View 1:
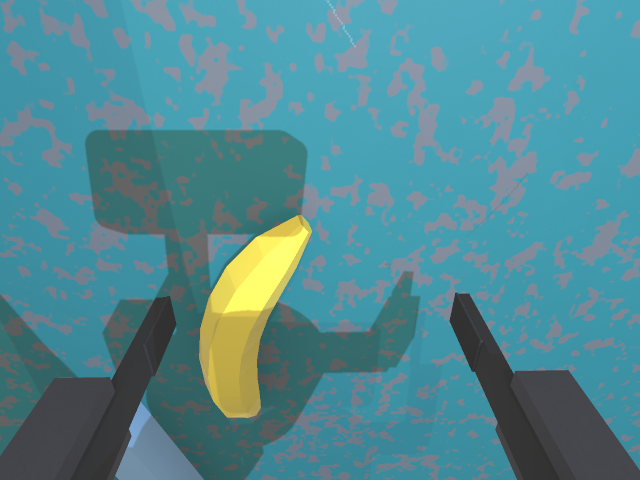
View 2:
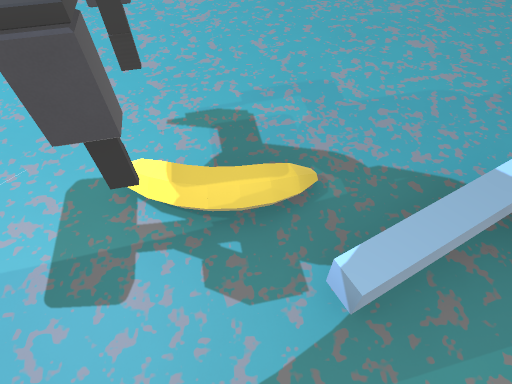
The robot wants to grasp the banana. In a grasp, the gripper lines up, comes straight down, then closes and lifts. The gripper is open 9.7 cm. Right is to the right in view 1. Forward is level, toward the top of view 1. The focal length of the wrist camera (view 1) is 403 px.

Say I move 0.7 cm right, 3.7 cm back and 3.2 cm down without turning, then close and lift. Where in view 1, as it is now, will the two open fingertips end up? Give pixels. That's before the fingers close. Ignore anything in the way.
(224, 328) and (434, 325)

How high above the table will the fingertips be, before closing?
1.0 cm

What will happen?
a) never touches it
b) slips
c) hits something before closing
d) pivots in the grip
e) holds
c
